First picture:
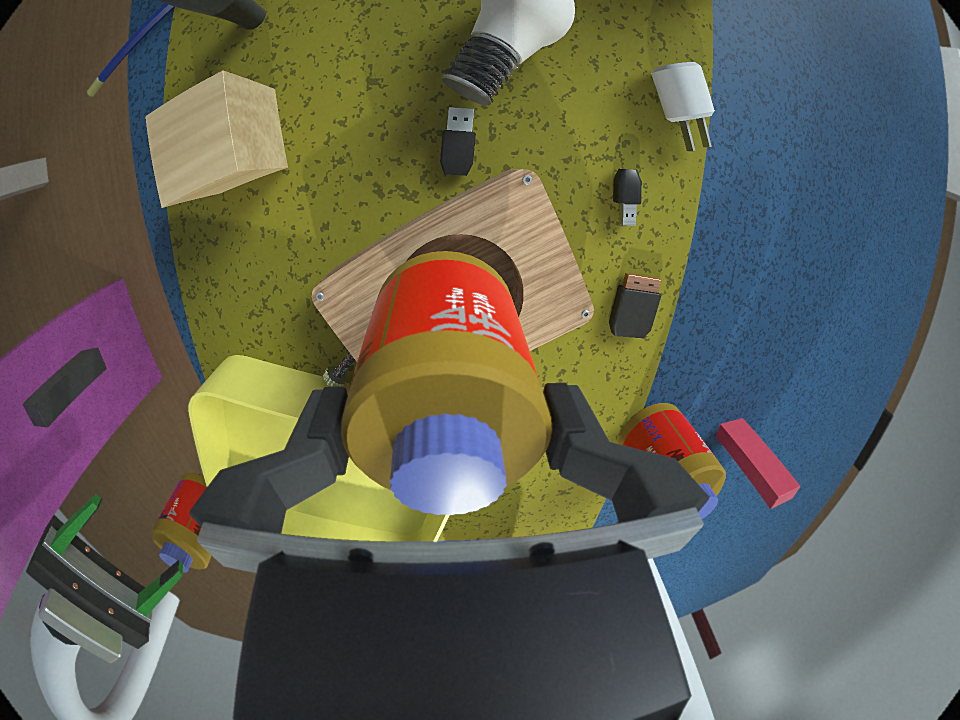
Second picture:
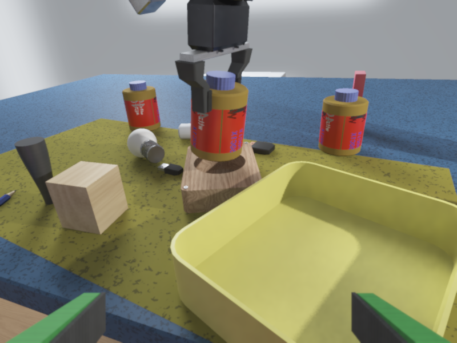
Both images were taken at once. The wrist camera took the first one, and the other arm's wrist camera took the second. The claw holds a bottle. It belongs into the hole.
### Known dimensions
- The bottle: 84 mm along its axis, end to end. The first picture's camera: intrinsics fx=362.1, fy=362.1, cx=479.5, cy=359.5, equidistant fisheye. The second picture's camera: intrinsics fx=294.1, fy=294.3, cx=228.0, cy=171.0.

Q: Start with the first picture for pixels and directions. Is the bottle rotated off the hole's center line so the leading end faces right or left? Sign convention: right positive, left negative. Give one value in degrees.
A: 0.5

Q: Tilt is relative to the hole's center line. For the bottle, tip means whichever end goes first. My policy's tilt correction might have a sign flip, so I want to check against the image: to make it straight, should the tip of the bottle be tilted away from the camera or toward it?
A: The tip should be tilted away from the camera.
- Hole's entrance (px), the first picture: [459, 298]
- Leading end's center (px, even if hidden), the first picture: [444, 313]
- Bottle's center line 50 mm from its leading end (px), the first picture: [445, 394]
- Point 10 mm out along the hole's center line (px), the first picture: [460, 306]
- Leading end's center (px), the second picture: [216, 150]
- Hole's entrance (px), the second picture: [219, 161]
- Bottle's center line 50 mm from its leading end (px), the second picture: [218, 107]
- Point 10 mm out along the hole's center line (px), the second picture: [219, 154]
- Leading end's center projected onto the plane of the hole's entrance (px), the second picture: [217, 164]
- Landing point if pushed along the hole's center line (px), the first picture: [444, 299]
